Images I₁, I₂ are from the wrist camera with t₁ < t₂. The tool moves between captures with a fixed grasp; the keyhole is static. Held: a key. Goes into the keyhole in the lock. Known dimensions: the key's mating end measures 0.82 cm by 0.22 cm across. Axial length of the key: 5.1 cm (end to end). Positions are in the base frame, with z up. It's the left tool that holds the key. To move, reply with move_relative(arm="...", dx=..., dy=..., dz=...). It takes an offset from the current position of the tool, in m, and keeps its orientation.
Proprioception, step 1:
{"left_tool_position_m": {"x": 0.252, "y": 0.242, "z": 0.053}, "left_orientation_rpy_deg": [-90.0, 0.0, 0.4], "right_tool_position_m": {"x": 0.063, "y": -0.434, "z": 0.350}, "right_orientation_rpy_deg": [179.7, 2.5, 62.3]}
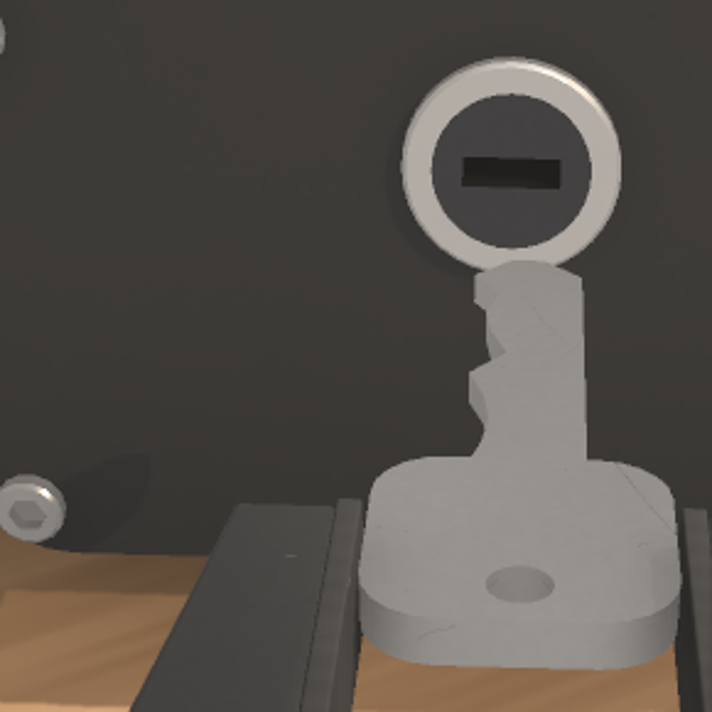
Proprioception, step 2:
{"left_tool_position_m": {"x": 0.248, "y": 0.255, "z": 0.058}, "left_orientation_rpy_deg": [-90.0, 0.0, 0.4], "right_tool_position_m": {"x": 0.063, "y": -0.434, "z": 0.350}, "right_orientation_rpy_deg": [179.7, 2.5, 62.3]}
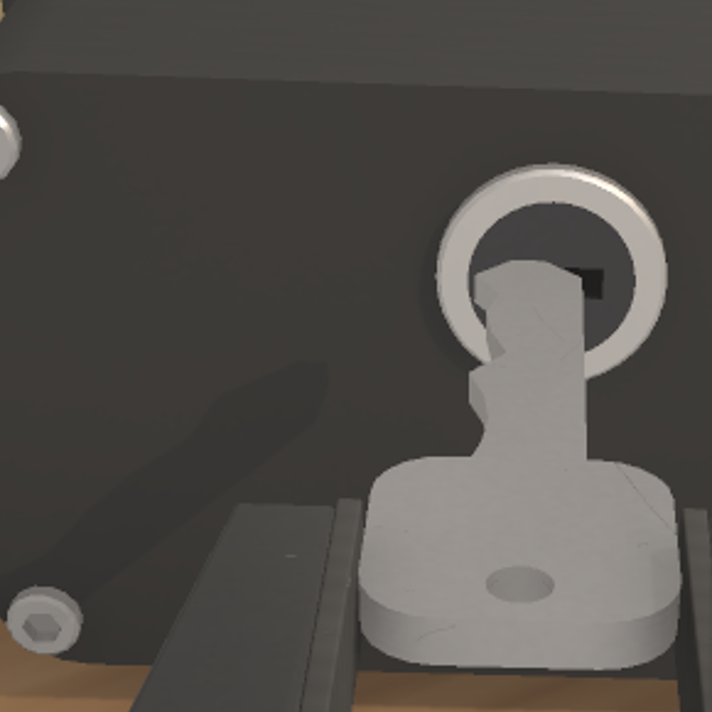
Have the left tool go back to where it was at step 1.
move_relative(arm="left", dx=0.004, dy=-0.013, dz=-0.005)
